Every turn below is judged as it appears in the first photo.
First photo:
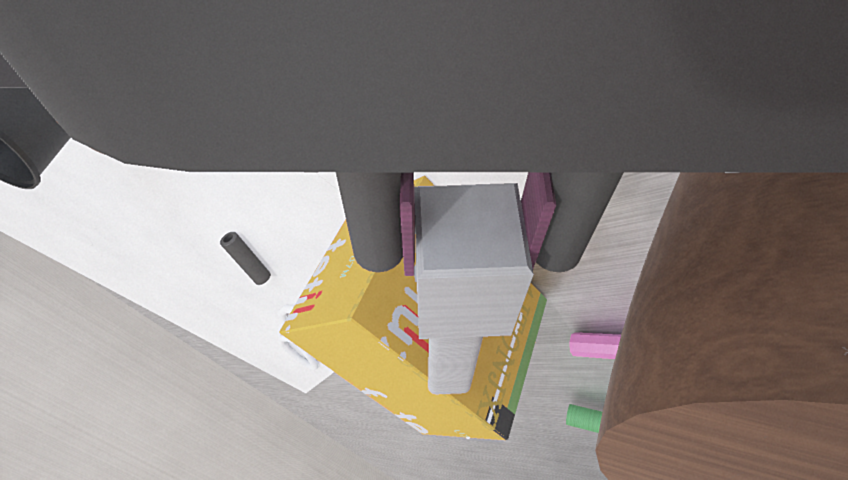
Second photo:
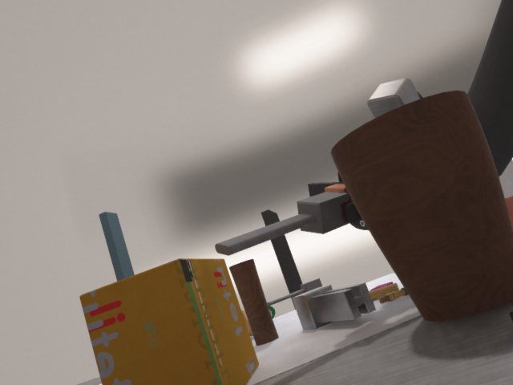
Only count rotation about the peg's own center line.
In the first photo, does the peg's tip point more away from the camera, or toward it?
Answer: Away
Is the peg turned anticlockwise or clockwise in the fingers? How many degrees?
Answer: Anticlockwise, 3°
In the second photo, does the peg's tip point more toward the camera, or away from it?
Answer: Toward
